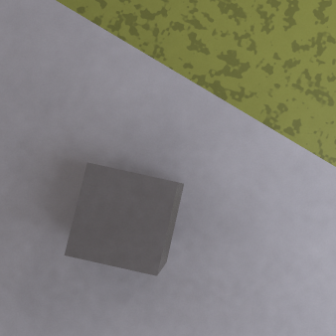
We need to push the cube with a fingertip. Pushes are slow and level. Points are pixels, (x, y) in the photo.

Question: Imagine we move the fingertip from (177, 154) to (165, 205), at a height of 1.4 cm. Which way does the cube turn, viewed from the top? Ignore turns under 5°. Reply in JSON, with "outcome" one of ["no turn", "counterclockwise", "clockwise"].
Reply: {"outcome": "clockwise"}
